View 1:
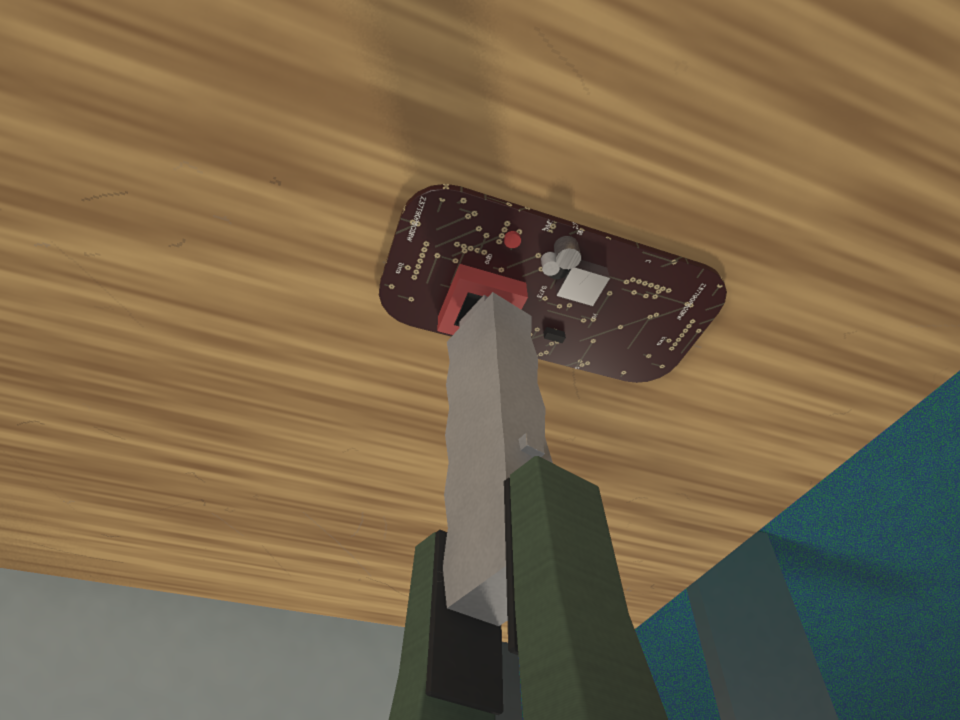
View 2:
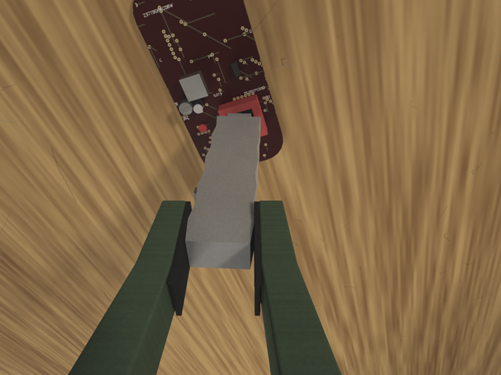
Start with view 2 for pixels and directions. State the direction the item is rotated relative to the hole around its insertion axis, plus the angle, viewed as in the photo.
clockwise, 17°
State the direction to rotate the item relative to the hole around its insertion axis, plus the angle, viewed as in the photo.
counterclockwise, 17°
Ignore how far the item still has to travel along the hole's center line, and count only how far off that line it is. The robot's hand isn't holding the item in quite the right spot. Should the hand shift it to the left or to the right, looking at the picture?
It should shift it to the right.
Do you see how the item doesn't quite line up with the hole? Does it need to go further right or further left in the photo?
It needs to go further right.
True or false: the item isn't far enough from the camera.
True
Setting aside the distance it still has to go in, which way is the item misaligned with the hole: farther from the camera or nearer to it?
Nearer
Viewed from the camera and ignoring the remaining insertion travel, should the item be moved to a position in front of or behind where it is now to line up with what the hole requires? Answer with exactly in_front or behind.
behind
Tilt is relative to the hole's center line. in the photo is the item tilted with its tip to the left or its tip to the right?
right
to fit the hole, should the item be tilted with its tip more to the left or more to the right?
left
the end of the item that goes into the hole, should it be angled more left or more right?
left
